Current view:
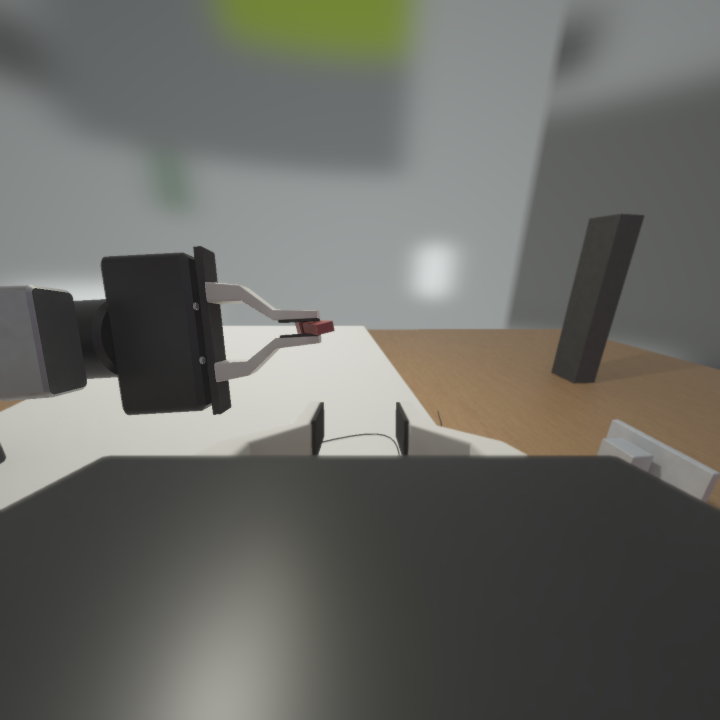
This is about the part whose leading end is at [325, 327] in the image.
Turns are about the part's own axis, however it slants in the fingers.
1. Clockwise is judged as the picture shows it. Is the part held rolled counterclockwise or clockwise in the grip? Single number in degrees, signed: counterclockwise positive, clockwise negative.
+10
